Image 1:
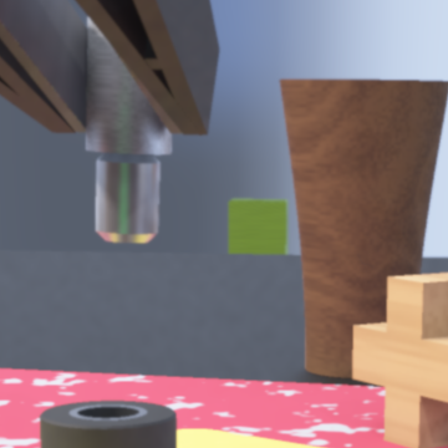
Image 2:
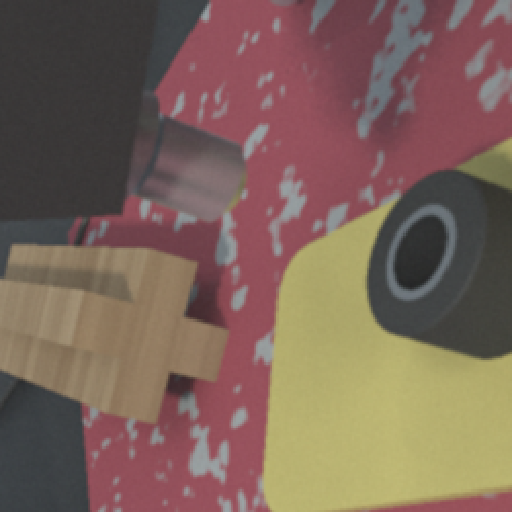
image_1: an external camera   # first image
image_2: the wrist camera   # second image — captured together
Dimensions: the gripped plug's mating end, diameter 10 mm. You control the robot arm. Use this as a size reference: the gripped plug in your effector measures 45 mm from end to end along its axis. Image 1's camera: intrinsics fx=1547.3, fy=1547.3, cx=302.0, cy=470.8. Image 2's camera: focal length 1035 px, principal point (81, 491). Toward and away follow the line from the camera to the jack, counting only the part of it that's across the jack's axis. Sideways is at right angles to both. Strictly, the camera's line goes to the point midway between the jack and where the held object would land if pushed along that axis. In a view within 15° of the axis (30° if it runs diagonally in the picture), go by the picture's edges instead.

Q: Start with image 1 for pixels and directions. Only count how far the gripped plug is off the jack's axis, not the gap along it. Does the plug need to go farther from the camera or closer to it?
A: Closer to the camera, by 0.7 mm.
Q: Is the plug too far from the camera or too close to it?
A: Too far from the camera, by 0.7 mm.
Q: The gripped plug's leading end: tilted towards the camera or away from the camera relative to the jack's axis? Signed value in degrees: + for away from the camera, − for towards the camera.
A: +1
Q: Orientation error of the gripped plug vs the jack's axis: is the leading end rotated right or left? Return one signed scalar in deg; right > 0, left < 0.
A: -2
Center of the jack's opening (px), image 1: (108, 412)
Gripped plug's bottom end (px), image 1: (126, 240)
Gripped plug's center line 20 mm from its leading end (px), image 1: (129, 112)
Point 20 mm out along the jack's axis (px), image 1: (106, 290)
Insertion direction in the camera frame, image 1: [-0.01, 0.97, 0.23]
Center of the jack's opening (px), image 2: (420, 252)
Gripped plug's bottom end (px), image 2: (231, 186)
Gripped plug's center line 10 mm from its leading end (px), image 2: (161, 160)
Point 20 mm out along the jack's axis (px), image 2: (296, 211)
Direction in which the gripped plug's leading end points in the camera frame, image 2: [0.90, 0.21, 0.38]
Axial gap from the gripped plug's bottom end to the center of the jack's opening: 28.0 mm
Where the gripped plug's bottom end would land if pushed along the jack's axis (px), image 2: (405, 245)
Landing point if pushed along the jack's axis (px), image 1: (129, 411)
